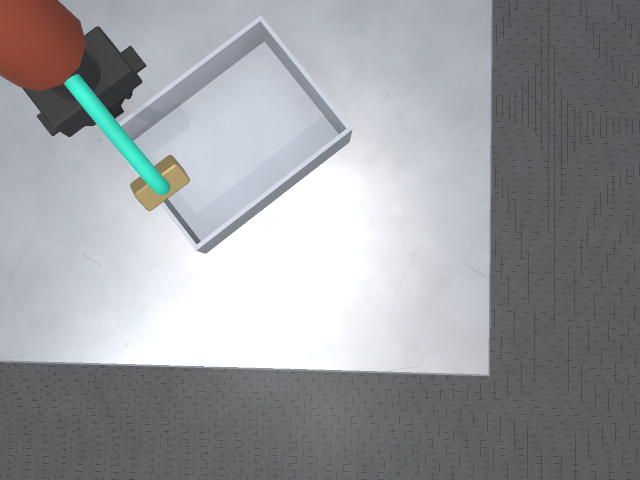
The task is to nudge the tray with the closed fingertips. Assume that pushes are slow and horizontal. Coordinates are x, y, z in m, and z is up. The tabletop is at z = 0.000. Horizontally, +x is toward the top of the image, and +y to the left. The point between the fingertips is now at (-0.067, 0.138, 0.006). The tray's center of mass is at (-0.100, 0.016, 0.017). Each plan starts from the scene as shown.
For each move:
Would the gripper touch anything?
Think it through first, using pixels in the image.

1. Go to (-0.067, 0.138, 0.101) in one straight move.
Path of the gripper's tip: (114, 110) to (77, 78)
Height above the table: 0.006 m to 0.101 m
Nothing is in the way.
Answer: No.

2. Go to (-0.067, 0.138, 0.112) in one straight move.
Path of the gripper's tip: (114, 110) to (72, 73)
Height above the table: 0.006 m to 0.112 m
Nothing is in the way.
Answer: No.

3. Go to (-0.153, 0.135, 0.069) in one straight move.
Path of the gripper's tip: (114, 110) to (91, 184)
Height above the table: 0.006 m to 0.069 m
After 0.033 m, a finger hits the tray at (125, 118).
Answer: Yes.

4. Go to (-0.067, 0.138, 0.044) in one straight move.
Path of the gripper's tip: (114, 110) to (101, 98)
Height above the table: 0.006 m to 0.044 m
Nothing is in the way.
Answer: No.
